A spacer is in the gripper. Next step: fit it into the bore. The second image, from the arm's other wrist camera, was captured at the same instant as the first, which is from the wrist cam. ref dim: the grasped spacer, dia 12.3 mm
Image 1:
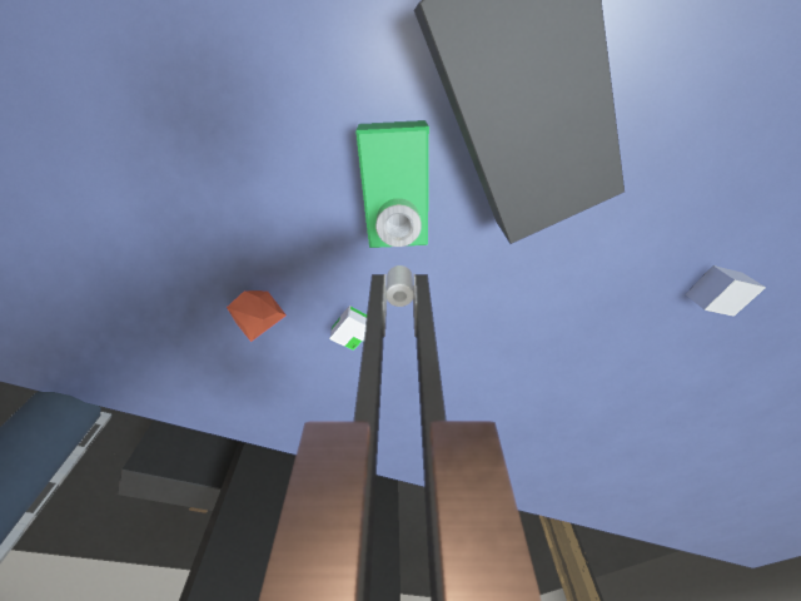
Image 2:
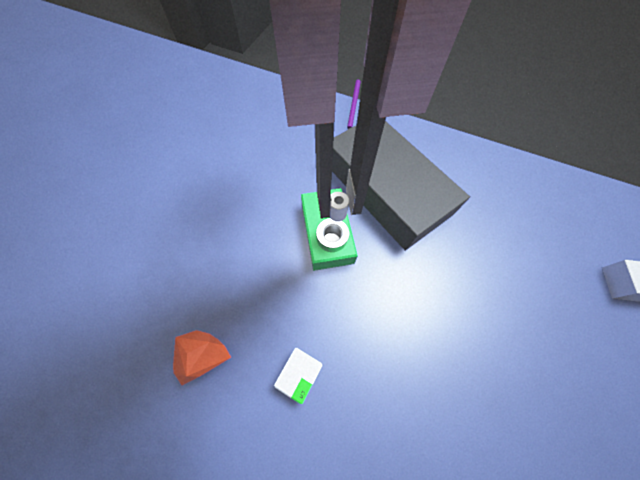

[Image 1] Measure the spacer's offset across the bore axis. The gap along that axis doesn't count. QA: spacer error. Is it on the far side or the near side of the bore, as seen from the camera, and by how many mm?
Far side, 6.6 mm
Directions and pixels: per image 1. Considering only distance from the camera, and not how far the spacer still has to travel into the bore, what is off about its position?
It is too far from the camera
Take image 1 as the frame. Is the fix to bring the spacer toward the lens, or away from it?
Toward the lens, 6.6 mm.
